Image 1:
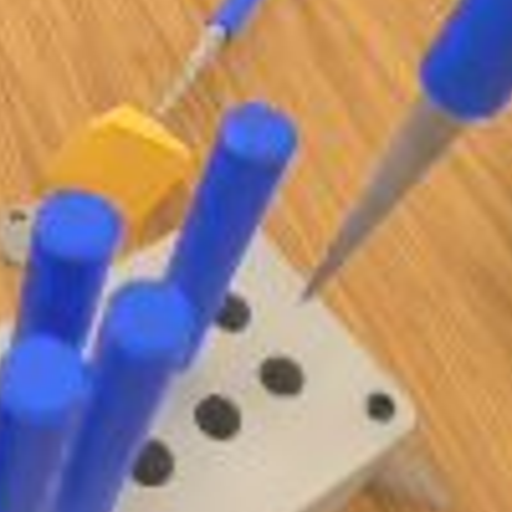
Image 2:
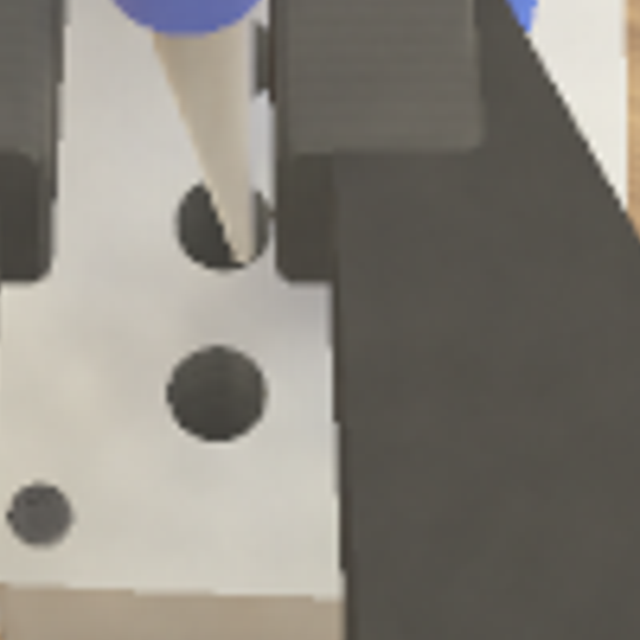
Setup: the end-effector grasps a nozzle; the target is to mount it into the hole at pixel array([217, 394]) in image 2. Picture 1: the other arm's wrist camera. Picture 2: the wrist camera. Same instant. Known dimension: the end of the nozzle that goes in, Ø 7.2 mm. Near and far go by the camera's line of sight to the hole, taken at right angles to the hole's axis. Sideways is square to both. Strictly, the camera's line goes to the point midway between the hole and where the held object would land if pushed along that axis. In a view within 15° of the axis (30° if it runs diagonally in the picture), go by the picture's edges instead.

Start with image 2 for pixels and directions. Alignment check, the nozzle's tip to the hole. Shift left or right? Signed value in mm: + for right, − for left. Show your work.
Tip at [244, 253], hole at [217, 394]
Gap along the axis ≈ 27.0 mm
Pushed straight in, it lands at [237, 336]
Its miss has a component of 20.4 px right
Scale that way ≈ 12.9 px/mm
Offset = 20.4 / 12.9 = 1.6 mm
So: -1.6

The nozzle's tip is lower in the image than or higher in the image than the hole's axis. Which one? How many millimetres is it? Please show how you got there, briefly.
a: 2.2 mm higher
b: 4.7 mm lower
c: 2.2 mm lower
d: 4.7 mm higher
Tip at [244, 253], hole at [217, 394]
Gap along the axis ≈ 27.0 mm
Pushed straight in, it lands at [237, 336]
Its miss has a component of 57.7 px up in the image
Scale that way ≈ 12.24 px/mm
Offset = 57.7 / 12.24 = 4.7 mm
So: d

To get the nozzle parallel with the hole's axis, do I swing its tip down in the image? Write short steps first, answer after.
Tip at [244, 253]
30 mm back along its center line: [217, 110]
If it were straight, that would be at [253, 137]
The difference has a component of 27.5 px up in the image
At about 15.09 px/mm, that's 27.5 / 15.09 = 1.8 mm
Its back end leans asin(1.8 / 30) = 3° that way, so its tip points down in the image
So: no

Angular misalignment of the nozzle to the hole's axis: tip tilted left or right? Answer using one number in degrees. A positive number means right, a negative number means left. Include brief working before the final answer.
Tip at [244, 253]
30 mm back along its center line: [217, 110]
If it were straight, that would be at [253, 137]
The difference has a component of 36.0 px left
At about 16.05 px/mm, that's 36.0 / 16.05 = 2.2 mm
Its back end leans asin(2.2 / 30) = 4° that way, so its tip points right
So: 4
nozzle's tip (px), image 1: [303, 300]
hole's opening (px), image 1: [281, 376]
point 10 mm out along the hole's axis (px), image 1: [299, 347]
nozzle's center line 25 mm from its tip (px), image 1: [363, 218]
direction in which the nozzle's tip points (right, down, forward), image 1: [-0.16, 0.55, 0.82]
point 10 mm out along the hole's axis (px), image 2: [218, 367]
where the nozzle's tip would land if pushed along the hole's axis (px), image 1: [255, 383]

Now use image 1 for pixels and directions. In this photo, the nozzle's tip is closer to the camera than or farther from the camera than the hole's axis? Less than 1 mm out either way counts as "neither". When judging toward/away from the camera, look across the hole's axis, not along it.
closer
